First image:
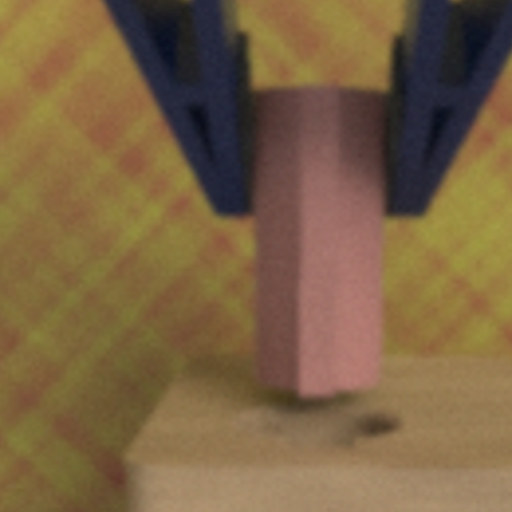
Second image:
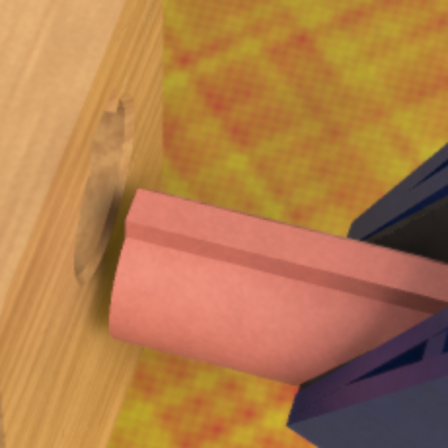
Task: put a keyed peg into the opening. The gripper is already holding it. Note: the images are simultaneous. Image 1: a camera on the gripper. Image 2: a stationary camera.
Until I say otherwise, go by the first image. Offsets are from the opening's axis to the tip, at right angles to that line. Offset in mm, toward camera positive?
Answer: -14 mm
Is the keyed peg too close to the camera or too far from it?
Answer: Too far
